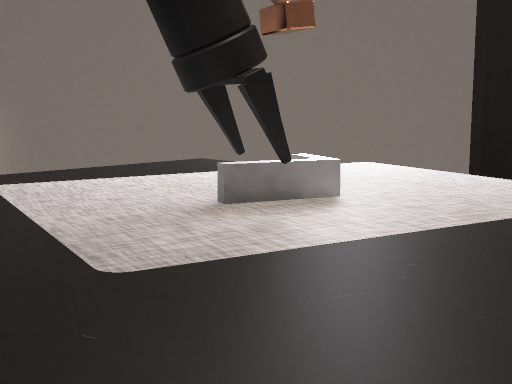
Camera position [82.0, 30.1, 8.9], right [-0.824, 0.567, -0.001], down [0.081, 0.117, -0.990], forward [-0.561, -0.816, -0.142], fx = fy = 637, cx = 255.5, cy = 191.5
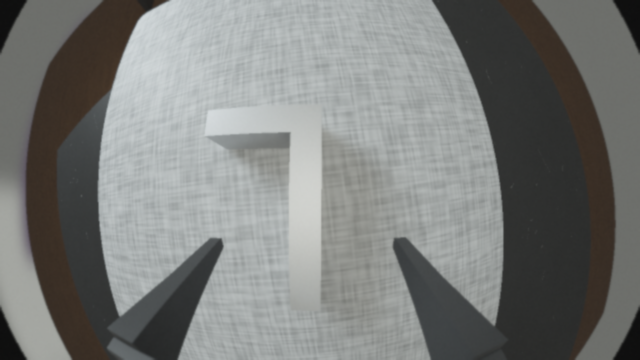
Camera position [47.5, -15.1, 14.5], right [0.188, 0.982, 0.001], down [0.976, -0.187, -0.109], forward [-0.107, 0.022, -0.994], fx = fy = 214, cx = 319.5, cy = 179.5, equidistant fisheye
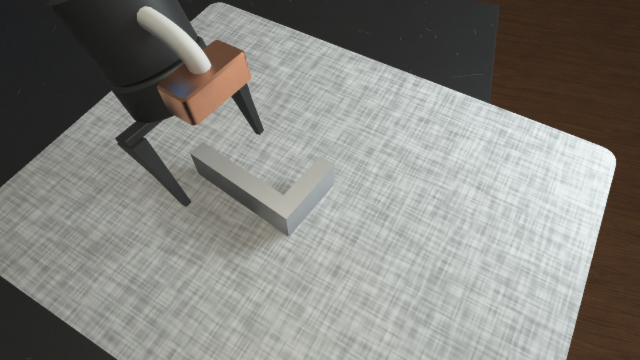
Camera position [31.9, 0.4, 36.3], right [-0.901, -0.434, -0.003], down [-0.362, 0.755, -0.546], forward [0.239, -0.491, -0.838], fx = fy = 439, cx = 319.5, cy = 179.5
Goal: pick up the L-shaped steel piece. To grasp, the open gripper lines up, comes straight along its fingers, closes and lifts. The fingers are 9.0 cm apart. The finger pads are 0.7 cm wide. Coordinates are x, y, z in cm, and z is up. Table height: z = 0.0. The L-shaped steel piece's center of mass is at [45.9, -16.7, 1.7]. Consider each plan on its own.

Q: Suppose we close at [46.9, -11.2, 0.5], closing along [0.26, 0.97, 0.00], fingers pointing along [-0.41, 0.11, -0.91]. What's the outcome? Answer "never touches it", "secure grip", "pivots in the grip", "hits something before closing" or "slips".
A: hits something before closing

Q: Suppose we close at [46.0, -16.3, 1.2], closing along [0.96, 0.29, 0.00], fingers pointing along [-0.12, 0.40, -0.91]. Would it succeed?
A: No.

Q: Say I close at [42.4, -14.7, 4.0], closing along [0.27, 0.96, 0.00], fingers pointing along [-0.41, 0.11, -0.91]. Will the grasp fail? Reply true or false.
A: true

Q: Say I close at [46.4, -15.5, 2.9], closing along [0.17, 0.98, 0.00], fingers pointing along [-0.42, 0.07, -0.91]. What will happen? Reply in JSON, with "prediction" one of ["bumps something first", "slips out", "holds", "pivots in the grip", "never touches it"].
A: {"prediction": "holds"}

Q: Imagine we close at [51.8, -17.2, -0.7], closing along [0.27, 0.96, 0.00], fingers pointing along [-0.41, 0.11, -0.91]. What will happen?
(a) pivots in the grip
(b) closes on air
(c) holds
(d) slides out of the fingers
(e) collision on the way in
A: e
